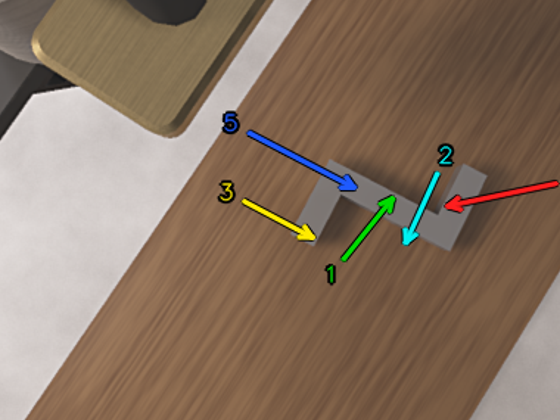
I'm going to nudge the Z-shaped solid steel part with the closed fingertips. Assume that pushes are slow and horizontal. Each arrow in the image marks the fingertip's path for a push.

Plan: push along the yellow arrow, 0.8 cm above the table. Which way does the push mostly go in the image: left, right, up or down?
right

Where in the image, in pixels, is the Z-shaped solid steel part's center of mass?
[387, 205]

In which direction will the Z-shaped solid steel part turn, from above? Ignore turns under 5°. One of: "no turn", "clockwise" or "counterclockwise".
counterclockwise
